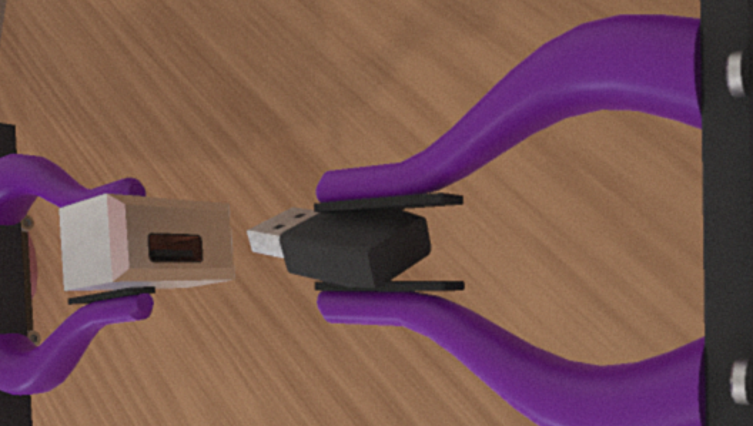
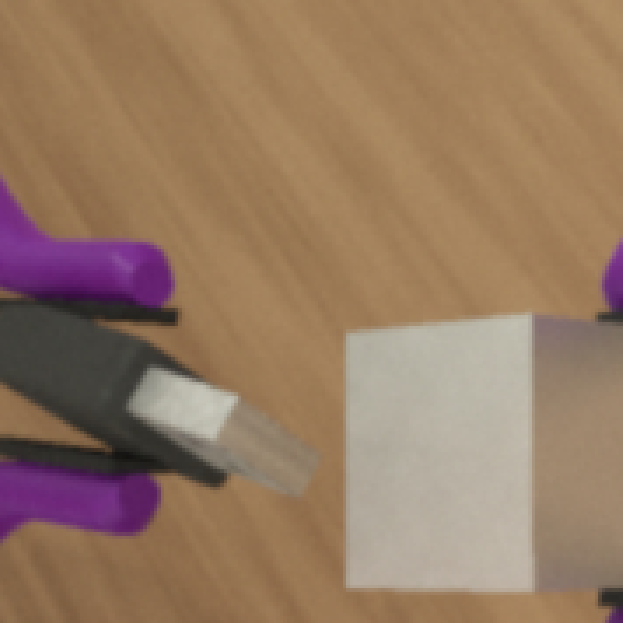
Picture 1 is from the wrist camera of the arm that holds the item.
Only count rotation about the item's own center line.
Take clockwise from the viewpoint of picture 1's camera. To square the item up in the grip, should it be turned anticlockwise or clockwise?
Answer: Clockwise
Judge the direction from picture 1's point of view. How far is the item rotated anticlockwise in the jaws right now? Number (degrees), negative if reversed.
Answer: 25
